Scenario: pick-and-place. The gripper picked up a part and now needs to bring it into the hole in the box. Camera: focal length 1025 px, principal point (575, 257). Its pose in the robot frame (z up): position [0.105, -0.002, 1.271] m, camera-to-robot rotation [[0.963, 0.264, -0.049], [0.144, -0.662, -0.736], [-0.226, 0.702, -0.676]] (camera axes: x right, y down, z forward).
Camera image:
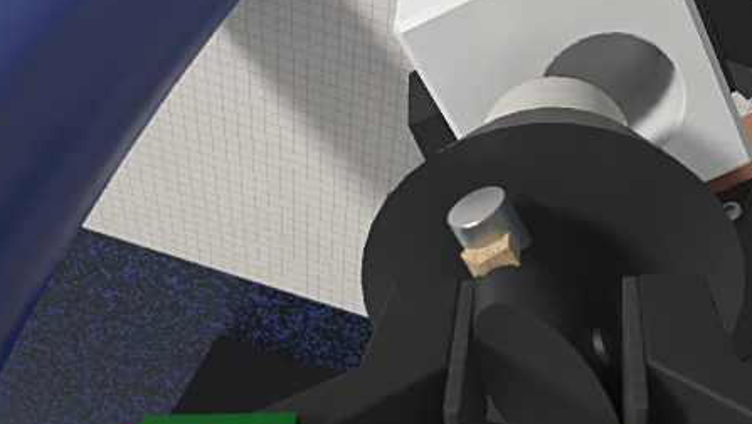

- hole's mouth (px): (610, 104)
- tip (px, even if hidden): (556, 141)
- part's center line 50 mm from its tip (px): (553, 304)
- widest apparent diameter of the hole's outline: 147 px
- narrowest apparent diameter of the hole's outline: 130 px
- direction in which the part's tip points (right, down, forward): [-0.01, -0.58, 0.82]
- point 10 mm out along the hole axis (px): (616, 128)
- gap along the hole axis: 11 mm
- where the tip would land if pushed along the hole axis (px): (552, 114)
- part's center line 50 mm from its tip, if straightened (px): (580, 304)
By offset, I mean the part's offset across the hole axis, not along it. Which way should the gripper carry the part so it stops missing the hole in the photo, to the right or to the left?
It should carry it to the right.
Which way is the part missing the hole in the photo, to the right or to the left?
It's missing it to the left.
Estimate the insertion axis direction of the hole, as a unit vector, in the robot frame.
[-0.28, -0.23, -0.93]
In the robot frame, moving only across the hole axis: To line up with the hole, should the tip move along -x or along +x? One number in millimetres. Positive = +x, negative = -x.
+11
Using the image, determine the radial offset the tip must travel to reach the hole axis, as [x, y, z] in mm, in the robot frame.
[10.7, 3.0, -3.9]
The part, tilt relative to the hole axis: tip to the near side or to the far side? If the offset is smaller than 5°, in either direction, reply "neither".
neither
